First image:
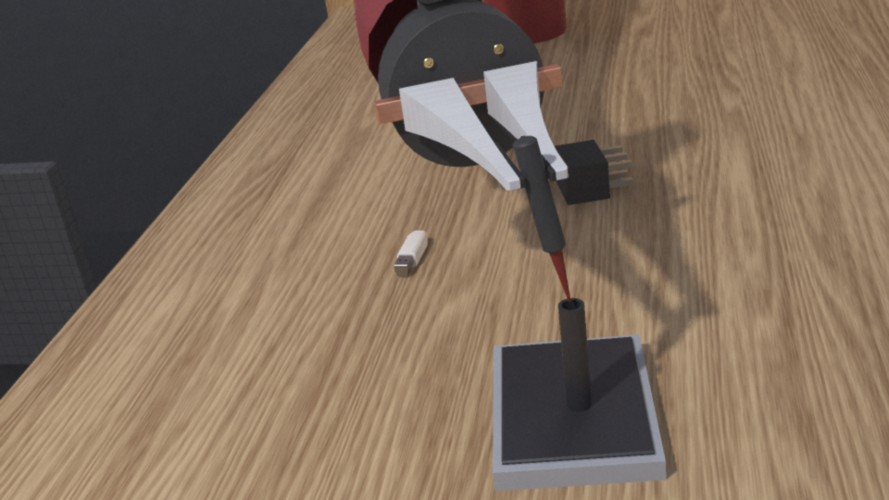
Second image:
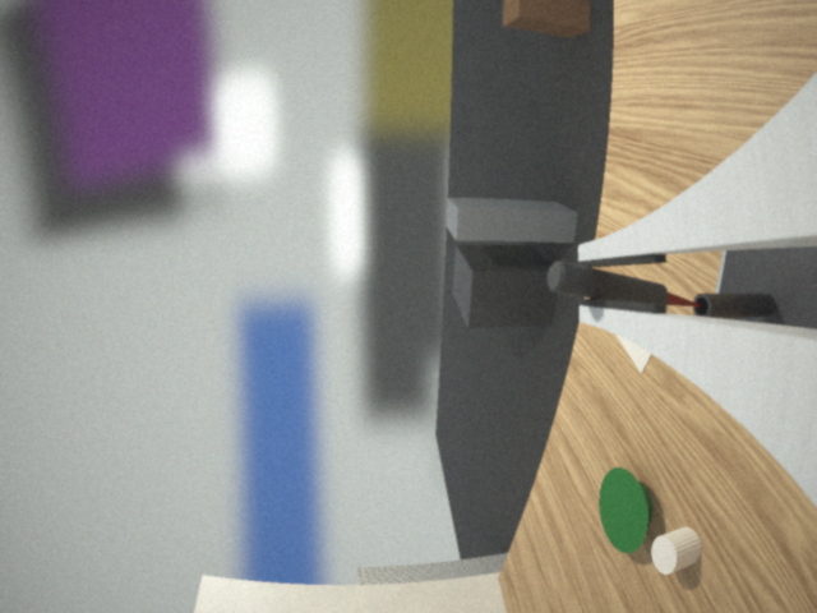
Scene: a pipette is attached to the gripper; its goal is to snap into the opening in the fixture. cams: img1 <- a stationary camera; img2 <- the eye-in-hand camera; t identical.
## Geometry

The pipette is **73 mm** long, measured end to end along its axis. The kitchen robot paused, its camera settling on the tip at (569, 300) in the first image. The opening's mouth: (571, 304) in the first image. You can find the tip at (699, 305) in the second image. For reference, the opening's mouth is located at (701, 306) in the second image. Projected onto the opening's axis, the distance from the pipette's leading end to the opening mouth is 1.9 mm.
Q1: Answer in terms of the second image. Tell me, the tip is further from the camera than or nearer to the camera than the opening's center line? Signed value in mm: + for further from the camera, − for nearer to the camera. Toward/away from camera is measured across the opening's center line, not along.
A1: -0.4

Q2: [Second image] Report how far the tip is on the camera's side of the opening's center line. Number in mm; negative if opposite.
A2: 0.4

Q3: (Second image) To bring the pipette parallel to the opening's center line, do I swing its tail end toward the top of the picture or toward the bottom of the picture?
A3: Down

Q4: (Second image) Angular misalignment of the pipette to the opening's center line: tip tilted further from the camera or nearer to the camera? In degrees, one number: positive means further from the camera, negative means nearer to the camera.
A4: 7
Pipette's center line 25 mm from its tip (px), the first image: (554, 247)
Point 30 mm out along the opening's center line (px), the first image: (566, 241)
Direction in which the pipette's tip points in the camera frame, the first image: [0.29, 0.87, 0.40]
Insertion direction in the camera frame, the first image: [0.12, 0.87, 0.47]
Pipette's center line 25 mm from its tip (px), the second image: (660, 297)
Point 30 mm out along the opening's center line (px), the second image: (648, 308)
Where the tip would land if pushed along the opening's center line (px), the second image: (702, 305)
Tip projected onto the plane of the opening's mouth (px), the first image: (569, 304)

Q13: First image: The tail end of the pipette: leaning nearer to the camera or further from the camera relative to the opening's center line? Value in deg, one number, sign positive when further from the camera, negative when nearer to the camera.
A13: 3

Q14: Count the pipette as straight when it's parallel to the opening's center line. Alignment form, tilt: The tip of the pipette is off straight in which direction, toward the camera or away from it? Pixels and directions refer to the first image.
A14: The tip is off straight by 3° toward the camera.
